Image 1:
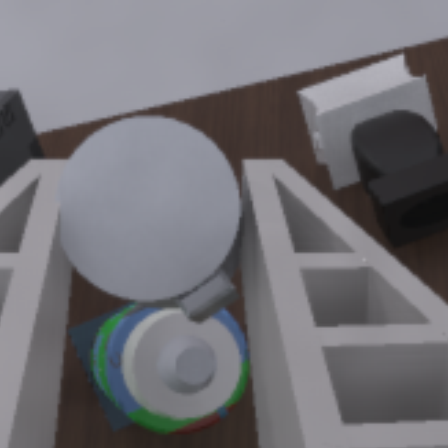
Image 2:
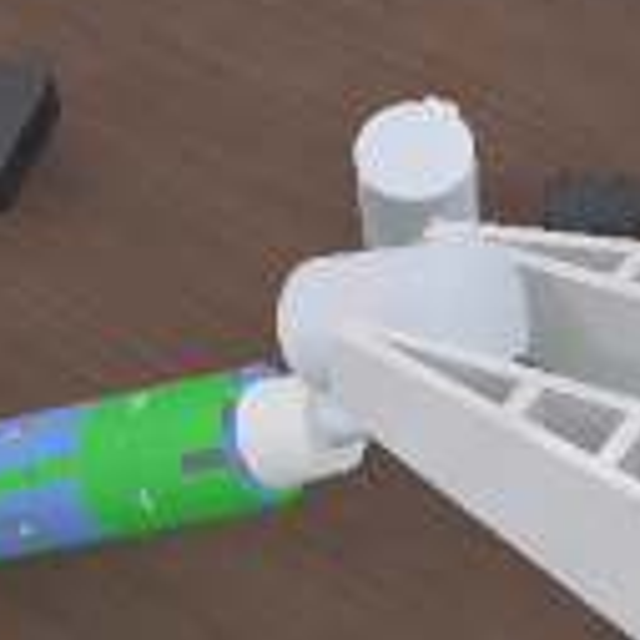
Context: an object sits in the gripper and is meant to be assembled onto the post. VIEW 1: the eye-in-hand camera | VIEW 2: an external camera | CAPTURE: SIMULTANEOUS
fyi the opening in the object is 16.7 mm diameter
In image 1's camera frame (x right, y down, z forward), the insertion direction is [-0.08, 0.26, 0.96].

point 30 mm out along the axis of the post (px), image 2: [552, 375]
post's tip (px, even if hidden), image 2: [378, 411]
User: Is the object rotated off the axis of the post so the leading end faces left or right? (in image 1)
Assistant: right
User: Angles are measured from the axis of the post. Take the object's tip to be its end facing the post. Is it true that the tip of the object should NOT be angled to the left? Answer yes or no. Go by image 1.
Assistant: no
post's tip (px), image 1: [194, 365]
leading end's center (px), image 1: [170, 234]
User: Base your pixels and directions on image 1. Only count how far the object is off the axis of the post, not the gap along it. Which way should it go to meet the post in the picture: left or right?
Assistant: Right
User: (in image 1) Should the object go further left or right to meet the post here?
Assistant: right
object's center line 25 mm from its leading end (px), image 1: [150, 212]
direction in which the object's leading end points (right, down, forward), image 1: [0.09, 0.26, 0.96]
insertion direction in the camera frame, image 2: [-0.80, 0.19, 0.57]
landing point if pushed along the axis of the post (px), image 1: [168, 235]
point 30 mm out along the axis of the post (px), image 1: [228, 370]
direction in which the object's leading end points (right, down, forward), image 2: [-0.71, 0.10, 0.69]
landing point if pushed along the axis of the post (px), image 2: [316, 327]
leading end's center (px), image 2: [326, 325]
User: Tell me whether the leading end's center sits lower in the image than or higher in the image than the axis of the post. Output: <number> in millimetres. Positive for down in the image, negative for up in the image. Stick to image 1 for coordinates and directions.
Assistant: -16
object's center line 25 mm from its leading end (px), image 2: [455, 310]
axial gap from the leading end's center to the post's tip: 2 mm
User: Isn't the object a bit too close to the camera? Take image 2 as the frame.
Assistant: Yes
